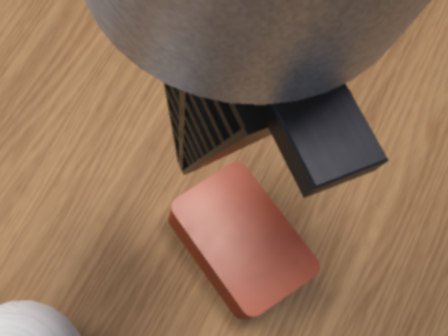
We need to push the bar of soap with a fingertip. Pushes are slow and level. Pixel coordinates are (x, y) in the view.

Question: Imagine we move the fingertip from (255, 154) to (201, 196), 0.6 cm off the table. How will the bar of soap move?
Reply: It slides, and turns counterclockwise by about 30° (seen from above).
